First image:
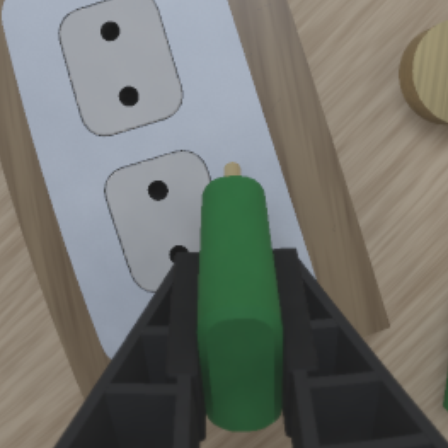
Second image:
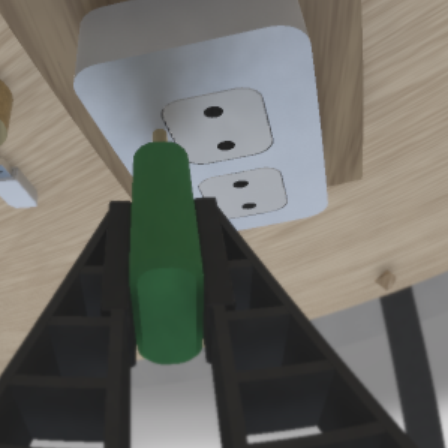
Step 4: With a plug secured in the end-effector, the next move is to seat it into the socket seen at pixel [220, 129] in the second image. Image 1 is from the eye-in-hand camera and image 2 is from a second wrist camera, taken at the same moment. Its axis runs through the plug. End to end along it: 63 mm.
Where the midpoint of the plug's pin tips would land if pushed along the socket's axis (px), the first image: (233, 196)

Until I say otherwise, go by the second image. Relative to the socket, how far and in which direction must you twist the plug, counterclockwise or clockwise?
Twist it 15.1° counterclockwise.
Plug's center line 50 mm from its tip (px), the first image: (239, 332)
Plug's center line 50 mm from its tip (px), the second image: (166, 278)

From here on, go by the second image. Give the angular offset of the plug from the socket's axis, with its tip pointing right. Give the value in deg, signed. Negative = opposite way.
-2.0

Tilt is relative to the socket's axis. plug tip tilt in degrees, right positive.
-2.0
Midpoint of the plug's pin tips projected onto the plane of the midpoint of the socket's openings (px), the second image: (160, 144)

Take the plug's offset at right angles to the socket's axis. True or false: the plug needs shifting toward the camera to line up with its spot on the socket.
True

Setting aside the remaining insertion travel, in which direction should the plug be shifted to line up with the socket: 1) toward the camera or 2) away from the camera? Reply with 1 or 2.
1
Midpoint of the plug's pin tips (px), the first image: (233, 199)
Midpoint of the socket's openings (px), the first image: (168, 223)

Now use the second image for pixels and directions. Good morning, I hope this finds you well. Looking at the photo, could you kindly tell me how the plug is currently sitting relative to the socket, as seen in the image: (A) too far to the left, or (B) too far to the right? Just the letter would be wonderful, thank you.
A

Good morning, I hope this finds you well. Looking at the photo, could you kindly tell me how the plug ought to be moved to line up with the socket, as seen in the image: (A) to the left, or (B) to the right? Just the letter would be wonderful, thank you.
B
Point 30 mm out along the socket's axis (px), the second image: (229, 219)
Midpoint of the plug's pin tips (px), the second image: (160, 160)

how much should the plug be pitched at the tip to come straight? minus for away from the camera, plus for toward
+25.5°

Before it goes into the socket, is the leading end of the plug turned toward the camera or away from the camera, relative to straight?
away

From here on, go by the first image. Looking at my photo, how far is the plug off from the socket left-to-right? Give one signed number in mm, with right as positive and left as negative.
+17.8 mm

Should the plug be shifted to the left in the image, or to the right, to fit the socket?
It should be shifted to the left.
